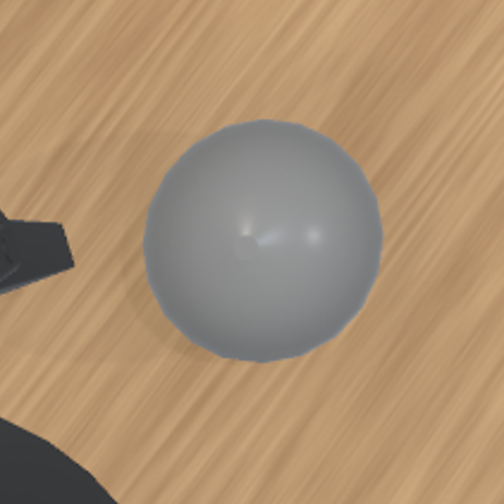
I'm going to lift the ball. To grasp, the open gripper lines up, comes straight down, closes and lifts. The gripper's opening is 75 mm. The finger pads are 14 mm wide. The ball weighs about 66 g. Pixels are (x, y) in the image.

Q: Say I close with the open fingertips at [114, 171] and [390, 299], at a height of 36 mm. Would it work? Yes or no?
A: Yes
